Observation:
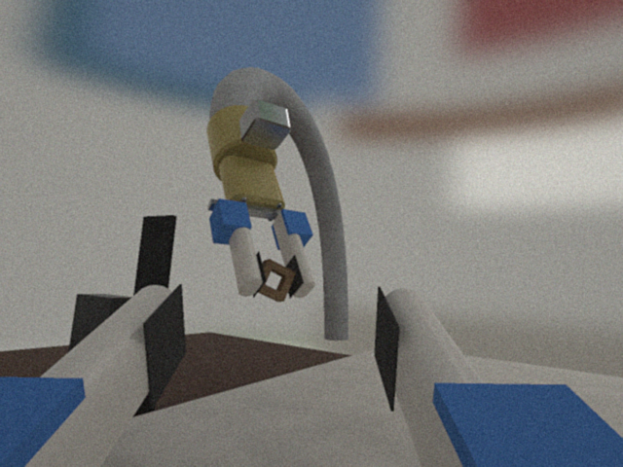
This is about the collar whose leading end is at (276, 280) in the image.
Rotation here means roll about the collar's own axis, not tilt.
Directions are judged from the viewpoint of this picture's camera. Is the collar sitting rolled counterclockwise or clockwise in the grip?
clockwise

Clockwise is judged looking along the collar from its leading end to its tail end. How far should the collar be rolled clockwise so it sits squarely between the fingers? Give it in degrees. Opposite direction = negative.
-23

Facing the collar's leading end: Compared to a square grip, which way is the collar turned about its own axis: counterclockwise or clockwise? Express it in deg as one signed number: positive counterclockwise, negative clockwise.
-23
